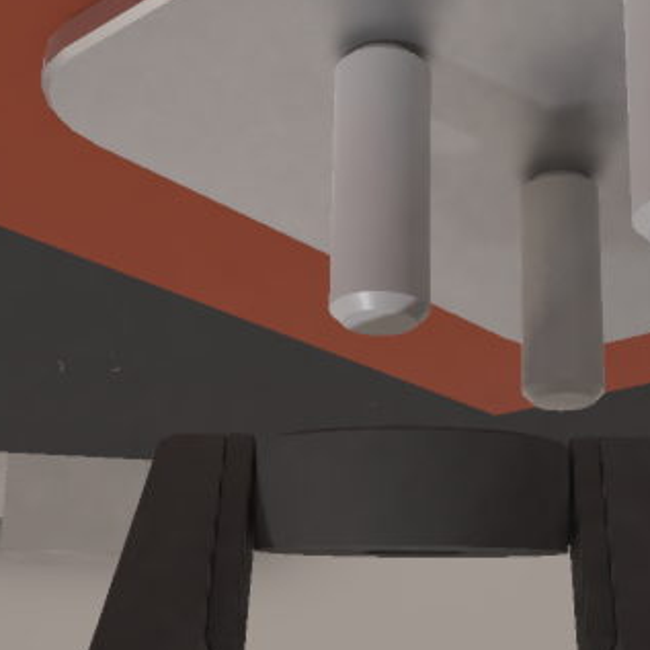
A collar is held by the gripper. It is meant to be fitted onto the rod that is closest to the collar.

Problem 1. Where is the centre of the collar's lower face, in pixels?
[413, 447]
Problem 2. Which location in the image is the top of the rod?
[379, 322]
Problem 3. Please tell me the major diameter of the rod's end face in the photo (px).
74
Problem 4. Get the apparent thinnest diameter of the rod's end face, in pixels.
26
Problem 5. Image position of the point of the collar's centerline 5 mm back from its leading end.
[412, 507]
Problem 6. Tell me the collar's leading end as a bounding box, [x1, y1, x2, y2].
[257, 425, 568, 464]
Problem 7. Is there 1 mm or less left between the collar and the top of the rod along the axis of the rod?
No
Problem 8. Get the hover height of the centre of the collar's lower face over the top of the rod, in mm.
9.8
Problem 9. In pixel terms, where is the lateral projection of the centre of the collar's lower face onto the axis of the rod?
[377, 438]
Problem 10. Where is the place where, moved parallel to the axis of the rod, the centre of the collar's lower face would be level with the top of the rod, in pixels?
[414, 335]
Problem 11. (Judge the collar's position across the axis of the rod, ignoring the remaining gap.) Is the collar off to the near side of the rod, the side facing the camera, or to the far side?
far
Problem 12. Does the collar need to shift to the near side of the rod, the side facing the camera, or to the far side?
near
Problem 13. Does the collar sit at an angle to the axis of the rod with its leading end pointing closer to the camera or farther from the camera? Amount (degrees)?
8 deg closer
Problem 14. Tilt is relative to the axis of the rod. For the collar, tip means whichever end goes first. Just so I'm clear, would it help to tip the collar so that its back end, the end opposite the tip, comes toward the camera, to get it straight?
Yes
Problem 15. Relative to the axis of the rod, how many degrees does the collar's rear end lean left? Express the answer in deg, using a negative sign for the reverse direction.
0
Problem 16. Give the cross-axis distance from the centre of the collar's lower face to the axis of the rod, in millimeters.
4.0
